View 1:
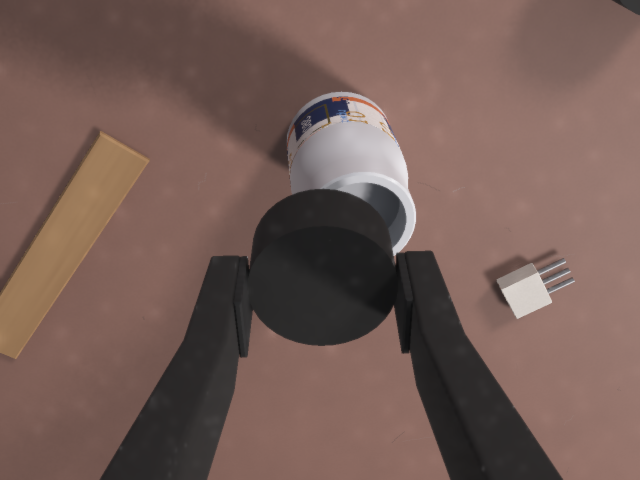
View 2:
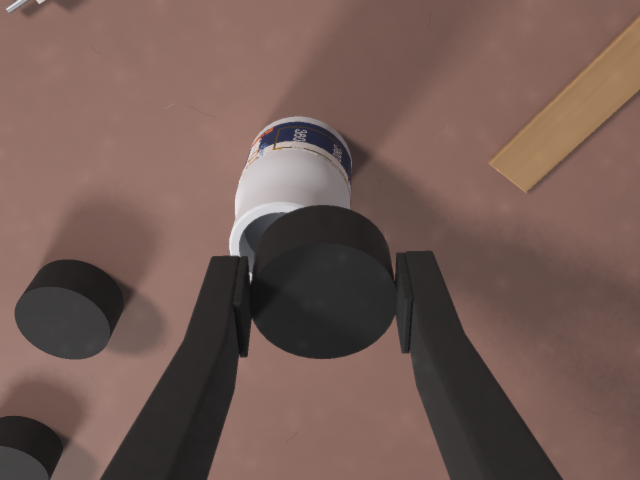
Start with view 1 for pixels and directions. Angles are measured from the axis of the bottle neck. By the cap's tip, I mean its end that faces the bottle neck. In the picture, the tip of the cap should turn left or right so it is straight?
left
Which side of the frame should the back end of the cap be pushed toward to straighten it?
Right
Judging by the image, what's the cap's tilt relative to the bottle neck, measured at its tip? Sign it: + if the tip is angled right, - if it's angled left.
4°
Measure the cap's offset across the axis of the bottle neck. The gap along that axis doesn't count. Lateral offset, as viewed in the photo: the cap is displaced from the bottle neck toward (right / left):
Left
